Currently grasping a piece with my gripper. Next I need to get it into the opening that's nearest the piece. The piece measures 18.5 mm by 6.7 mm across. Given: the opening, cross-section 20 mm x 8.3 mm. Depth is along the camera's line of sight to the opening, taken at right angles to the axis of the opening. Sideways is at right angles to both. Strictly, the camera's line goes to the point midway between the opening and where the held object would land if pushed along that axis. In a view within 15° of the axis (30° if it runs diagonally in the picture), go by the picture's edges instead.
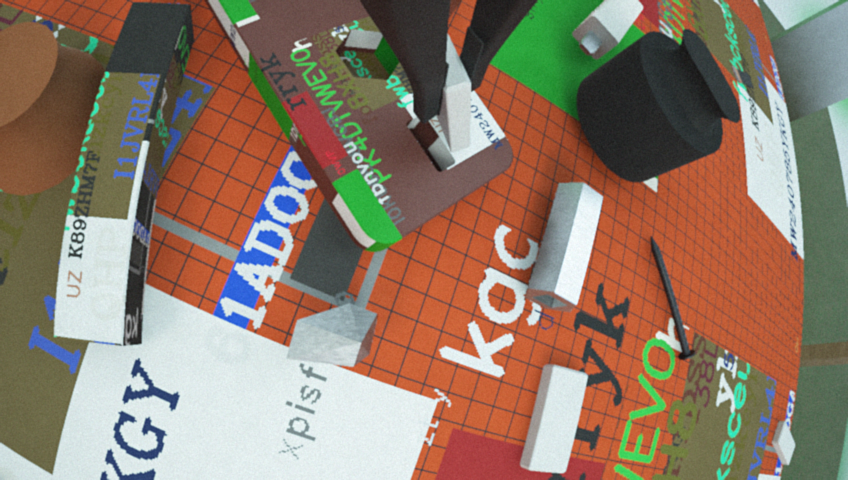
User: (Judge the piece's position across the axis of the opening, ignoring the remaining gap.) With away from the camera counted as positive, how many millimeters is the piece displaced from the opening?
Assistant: 7.5 mm
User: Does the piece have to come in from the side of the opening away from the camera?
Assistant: Yes
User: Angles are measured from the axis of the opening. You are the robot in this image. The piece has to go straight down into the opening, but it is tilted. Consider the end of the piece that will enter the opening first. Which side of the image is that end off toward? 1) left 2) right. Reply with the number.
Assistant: 2
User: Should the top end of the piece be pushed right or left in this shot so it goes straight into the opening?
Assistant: Right.
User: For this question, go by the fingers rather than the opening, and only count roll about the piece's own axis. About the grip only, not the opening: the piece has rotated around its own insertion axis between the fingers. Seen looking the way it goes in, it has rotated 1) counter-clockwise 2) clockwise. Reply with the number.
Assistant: 2
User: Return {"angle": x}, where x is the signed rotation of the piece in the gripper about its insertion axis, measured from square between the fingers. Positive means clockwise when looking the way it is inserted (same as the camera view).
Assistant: {"angle": 17}
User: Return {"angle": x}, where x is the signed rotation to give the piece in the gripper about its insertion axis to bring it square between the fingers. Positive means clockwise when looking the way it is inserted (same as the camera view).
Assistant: {"angle": -17}
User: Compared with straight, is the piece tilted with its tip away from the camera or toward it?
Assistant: It's tilted with its tip away from the camera.
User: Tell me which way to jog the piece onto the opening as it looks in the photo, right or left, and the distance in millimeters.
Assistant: Left, 1.0 millimeters
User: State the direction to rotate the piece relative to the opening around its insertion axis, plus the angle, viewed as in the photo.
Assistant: counterclockwise, 17°
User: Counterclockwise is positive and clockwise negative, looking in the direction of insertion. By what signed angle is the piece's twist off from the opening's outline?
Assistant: -17°
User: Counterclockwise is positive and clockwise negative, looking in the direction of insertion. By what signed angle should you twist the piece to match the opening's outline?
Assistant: +17°
